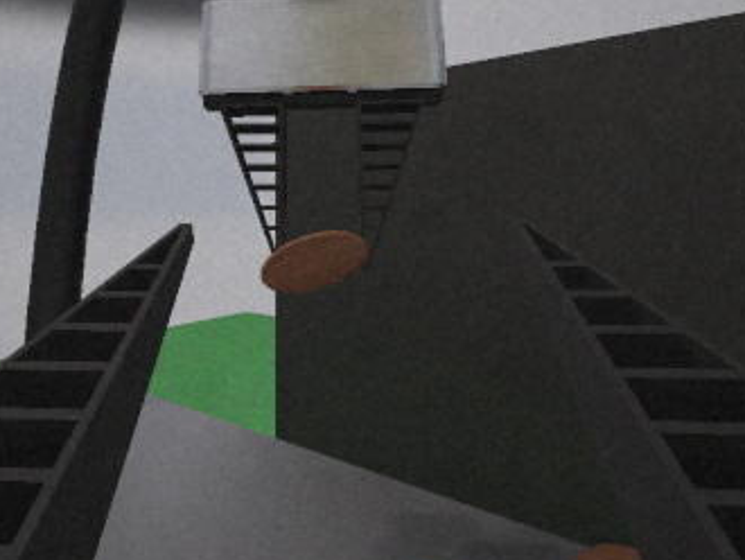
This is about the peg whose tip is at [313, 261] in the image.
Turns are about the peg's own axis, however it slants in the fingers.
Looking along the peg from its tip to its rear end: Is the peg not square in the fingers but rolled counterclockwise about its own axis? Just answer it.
yes
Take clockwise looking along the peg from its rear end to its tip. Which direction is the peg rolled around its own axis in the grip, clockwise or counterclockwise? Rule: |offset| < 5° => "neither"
clockwise
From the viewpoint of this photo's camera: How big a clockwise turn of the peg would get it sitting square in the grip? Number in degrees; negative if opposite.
17
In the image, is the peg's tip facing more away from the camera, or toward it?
toward
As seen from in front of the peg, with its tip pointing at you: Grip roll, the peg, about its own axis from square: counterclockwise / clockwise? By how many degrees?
counterclockwise, 17°
